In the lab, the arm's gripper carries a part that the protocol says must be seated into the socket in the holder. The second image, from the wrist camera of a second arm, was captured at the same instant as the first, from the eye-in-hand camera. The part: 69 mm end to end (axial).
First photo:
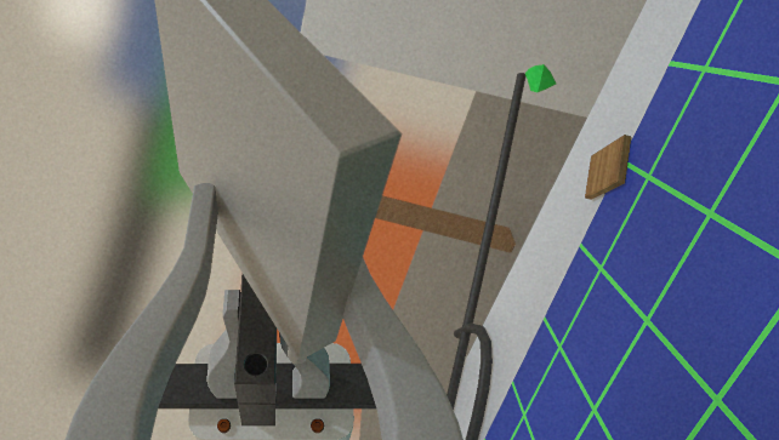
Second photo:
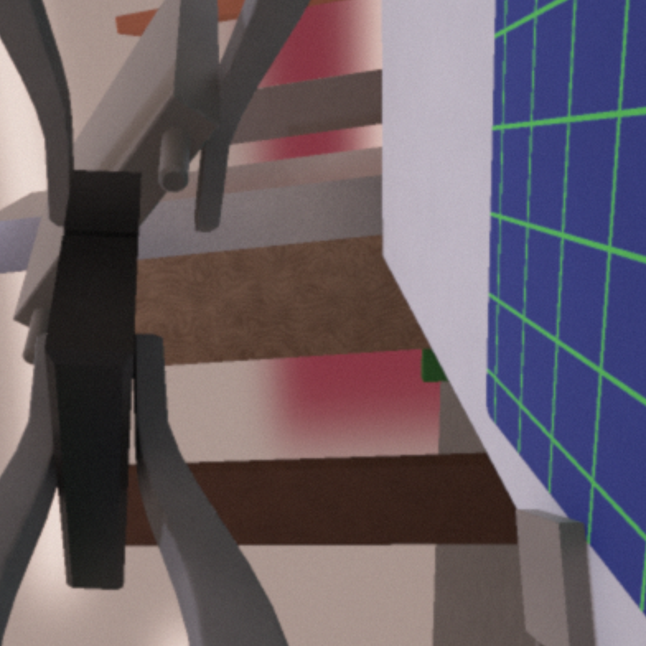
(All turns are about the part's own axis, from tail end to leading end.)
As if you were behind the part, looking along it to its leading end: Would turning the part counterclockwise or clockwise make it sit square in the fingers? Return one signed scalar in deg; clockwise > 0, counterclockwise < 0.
31

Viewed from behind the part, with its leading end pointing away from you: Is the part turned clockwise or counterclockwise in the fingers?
counterclockwise
